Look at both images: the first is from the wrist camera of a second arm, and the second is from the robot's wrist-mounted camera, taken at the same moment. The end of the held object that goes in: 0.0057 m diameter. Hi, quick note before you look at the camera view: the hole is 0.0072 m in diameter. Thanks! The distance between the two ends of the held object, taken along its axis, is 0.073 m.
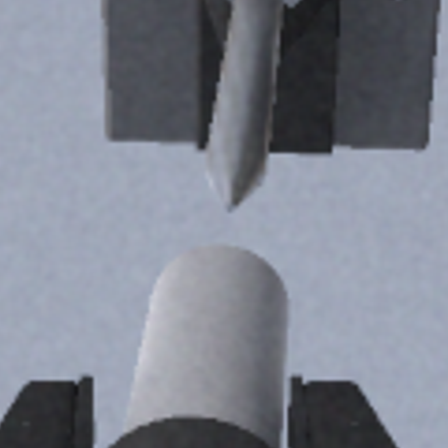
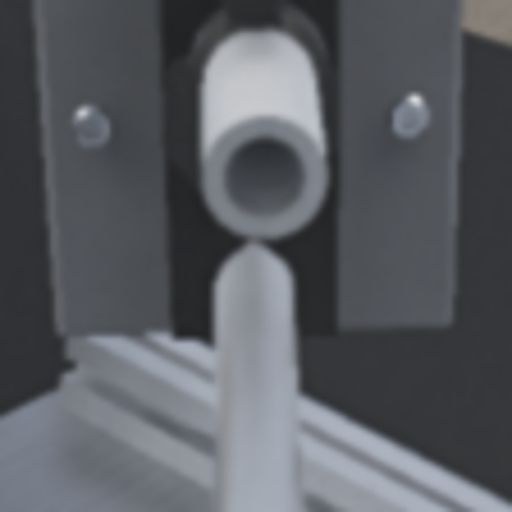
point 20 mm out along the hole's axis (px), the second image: (269, 263)
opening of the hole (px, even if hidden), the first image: (220, 307)
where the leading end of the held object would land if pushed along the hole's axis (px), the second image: (250, 176)
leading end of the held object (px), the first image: (230, 207)
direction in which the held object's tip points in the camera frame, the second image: [0.02, -0.57, 0.82]
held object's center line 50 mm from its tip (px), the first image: (256, 22)
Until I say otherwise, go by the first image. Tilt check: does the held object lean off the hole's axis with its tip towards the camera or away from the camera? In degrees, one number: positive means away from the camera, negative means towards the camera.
0.5
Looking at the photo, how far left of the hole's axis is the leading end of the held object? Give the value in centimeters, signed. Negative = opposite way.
0.03
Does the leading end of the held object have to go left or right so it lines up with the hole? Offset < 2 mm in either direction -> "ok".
ok
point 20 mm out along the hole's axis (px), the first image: (233, 204)
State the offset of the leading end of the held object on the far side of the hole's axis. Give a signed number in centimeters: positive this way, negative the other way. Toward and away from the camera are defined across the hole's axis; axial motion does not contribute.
-0.12
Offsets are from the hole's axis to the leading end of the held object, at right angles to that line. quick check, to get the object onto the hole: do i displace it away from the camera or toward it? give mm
away from the camera, 1.2 mm
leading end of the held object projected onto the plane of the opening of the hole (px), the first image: (218, 293)
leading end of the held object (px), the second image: (253, 246)
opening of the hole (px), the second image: (264, 177)
